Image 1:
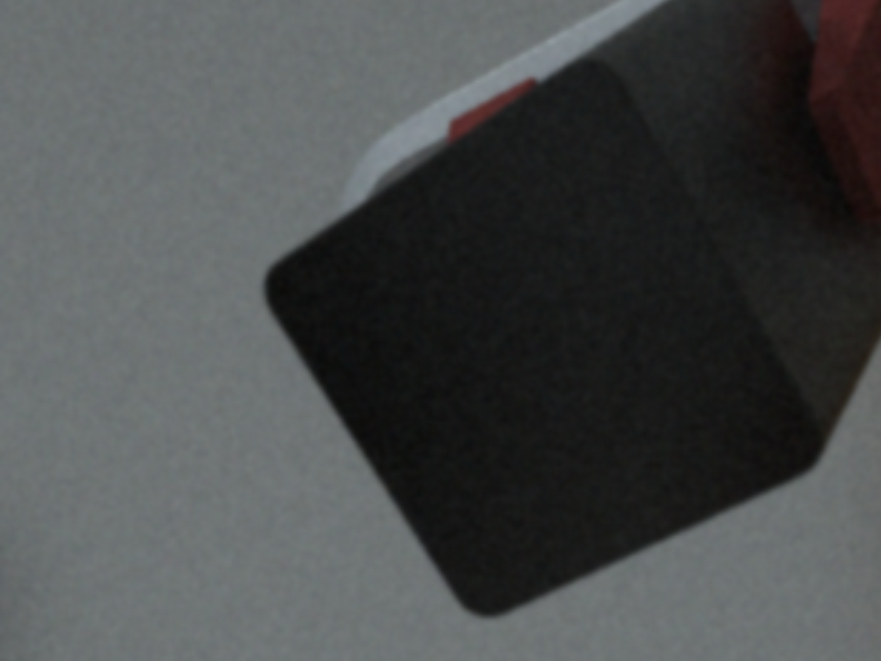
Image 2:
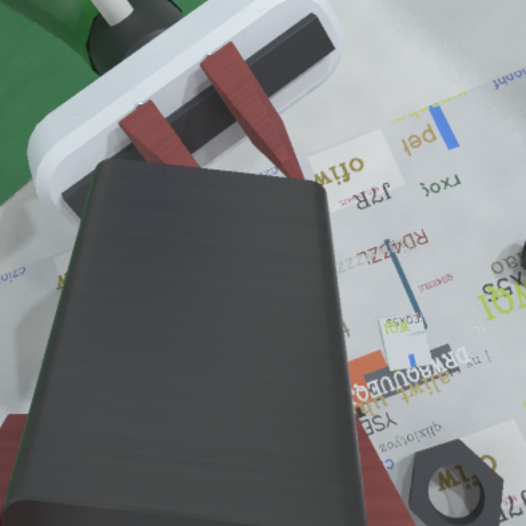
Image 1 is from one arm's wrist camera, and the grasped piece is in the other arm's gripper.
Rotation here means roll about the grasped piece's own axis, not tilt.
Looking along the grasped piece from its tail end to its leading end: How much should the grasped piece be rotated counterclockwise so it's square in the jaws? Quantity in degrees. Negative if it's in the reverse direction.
6
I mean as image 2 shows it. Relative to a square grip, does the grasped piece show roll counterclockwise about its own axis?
No
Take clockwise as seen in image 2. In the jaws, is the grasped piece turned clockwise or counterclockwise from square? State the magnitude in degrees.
6 degrees clockwise
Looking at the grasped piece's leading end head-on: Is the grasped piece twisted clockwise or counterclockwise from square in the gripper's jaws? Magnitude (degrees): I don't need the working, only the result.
6 degrees counterclockwise
